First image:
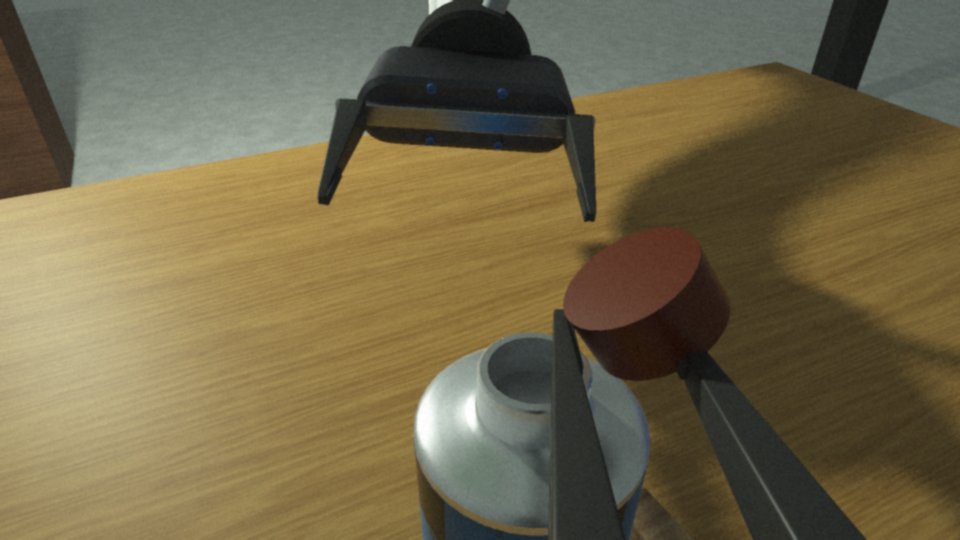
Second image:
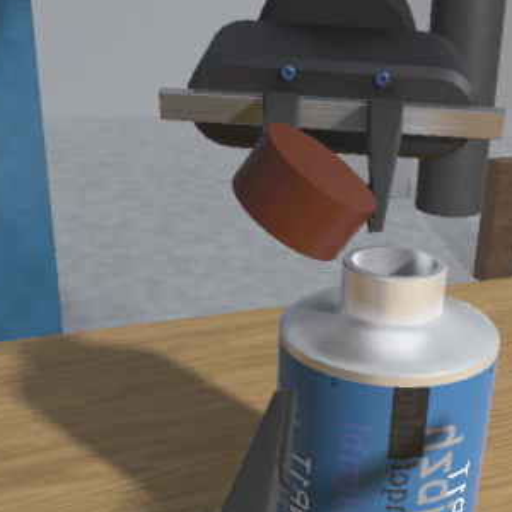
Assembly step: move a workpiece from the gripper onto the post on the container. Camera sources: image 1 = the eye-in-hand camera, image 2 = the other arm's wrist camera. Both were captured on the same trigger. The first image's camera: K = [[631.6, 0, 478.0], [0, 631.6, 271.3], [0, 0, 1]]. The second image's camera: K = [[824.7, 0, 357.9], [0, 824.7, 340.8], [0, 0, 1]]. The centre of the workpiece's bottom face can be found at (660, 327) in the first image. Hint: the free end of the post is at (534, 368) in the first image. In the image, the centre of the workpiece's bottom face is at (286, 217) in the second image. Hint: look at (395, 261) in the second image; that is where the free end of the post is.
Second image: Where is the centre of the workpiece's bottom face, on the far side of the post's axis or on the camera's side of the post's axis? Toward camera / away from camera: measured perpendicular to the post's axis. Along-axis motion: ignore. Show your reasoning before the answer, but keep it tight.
The second image: lower end at (286, 217), post at (395, 261)
The first image: lower end at (660, 327), post at (534, 368)
Let g be the gap along the axis, d the offset away from the second image's camera, and s the offset to the right in the second image
s ≈ -31.1 mm
In the second image it looks 9.6 mm out along the axis: 0.94 g + 0.33 d + 0.02 s = 9.6
In the first image it looks 13.0 mm out along the axis: 0.72 g - 0.69 d - 0.07 s = 13.0
Solving: g = 12.0 mm, d = -3.2 mm
Answer: Camera's side
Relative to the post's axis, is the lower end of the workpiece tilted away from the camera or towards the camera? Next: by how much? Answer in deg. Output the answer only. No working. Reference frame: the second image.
Away, 5°
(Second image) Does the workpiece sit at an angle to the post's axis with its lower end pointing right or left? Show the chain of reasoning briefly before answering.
Lower end at (286, 217)
10 mm back along its center line: (307, 189)
If it were straight, that would be at (287, 181)
The difference has a component of 20.5 px right
At about 3.71 px/mm, that's 20.5 / 3.71 = 5.5 mm
Its back end leans asin(5.5 / 10) = 33° that way, so its lower end points left
Answer: Left
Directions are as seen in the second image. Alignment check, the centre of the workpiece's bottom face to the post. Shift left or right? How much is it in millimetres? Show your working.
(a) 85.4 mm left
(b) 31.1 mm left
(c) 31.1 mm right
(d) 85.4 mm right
Lower end at (286, 217), post at (395, 261)
Gap along the axis ≈ 12.0 mm
Pushed straight on, it lands at (285, 258)
Its miss has a component of 109.8 px left
Scale that way ≈ 3.53 px/mm
Offset = 109.8 / 3.53 = 31.1 mm
Answer: c
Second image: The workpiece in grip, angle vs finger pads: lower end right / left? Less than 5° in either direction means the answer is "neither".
Left
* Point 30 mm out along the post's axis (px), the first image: (541, 275)
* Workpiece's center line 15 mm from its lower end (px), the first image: (633, 284)
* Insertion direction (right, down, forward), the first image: [0.00, 0.81, 0.58]
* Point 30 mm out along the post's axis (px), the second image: (403, 156)
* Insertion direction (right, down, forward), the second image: [-0.06, 0.91, 0.42]
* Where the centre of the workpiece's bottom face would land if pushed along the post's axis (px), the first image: (652, 361)
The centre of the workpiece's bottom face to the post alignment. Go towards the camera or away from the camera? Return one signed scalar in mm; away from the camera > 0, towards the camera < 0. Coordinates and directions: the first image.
-10.1
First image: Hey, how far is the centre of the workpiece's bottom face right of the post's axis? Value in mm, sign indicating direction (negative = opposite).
29.6
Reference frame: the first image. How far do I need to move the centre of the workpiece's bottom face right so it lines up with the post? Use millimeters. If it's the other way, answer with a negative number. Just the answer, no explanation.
-29.6
